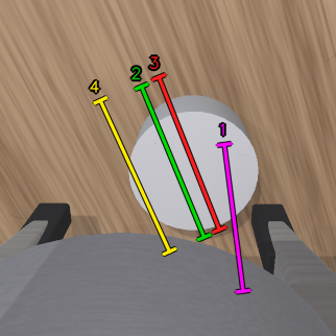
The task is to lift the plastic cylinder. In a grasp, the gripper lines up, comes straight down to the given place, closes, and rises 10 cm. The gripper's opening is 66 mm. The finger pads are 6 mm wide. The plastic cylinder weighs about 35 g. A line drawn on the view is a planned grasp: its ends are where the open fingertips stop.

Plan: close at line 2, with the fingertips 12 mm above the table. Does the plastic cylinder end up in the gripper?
Yes
